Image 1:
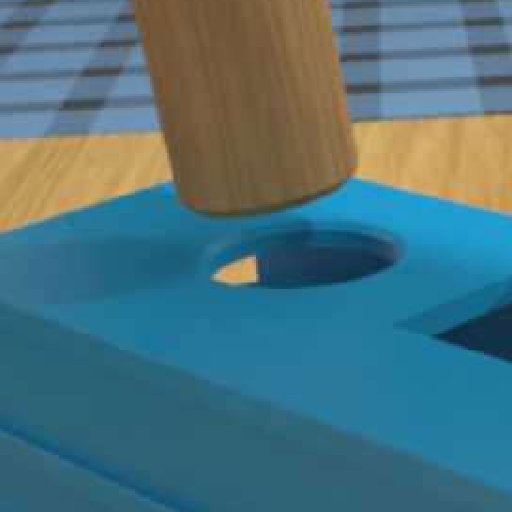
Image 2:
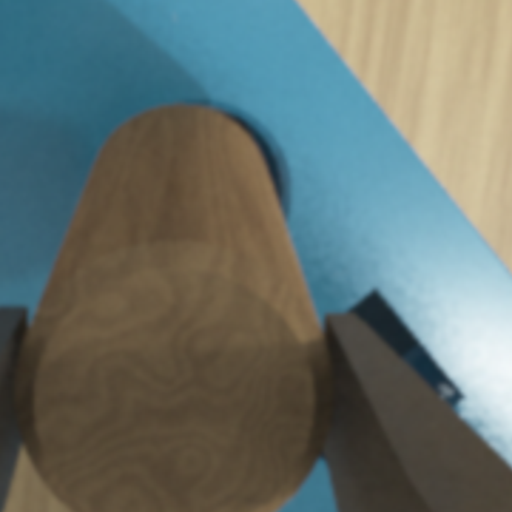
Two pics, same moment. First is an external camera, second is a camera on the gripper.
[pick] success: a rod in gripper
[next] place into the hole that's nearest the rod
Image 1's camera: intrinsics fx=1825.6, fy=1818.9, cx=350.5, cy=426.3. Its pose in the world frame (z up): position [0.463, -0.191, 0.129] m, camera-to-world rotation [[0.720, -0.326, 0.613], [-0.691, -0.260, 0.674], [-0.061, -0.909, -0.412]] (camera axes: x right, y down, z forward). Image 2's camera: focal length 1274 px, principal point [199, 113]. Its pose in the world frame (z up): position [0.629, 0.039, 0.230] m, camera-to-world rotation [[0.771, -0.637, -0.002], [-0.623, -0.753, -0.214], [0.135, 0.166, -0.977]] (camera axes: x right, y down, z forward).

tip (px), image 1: [270, 191]
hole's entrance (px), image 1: [302, 252]
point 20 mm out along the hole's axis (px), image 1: [291, 111]
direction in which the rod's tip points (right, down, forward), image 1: [0.19, 0.90, 0.39]
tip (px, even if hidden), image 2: [179, 191]
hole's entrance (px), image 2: [196, 195]
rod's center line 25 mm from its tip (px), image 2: [178, 232]
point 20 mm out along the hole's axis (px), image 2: [216, 229]
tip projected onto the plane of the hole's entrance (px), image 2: [172, 178]
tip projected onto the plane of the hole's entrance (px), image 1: [275, 248]
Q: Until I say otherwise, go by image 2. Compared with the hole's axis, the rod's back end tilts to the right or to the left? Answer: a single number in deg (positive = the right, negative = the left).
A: -7
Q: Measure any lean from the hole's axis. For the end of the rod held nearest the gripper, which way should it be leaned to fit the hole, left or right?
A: right
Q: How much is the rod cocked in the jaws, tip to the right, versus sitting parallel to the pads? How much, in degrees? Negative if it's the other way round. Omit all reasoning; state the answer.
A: 0
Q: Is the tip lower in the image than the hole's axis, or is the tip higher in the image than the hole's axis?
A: higher
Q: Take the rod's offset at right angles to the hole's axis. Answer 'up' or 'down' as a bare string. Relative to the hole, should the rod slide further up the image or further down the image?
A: down
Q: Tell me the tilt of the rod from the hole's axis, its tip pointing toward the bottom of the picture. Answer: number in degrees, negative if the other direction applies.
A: 2
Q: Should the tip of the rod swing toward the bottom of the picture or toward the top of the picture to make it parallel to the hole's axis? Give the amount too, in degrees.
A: 2° up
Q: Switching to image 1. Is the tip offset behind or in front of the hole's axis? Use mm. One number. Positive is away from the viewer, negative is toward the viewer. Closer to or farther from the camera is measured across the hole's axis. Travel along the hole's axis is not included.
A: 3
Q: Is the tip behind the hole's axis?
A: yes
